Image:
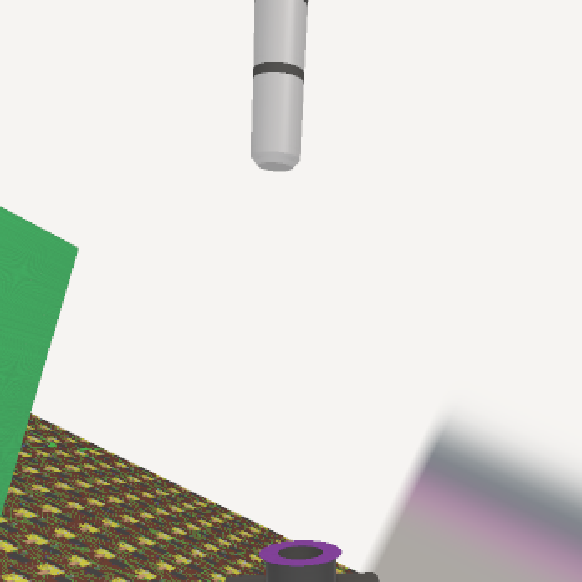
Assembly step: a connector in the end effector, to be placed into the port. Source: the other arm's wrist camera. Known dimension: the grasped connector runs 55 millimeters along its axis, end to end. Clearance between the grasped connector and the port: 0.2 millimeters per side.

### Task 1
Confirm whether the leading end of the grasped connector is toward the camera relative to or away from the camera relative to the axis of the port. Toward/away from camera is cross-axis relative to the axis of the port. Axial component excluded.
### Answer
away
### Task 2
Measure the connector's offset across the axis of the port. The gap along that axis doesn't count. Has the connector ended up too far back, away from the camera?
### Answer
Yes
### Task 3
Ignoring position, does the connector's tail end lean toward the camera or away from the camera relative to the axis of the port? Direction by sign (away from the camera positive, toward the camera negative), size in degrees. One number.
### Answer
1
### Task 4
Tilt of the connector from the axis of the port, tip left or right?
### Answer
left
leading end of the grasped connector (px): (275, 167)
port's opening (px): (300, 552)
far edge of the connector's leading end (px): (275, 171)
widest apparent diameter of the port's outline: 45 px
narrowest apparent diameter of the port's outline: 14 px
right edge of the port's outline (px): (323, 551)
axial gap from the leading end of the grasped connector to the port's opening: 50.1 mm
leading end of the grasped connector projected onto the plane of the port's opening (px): (288, 542)
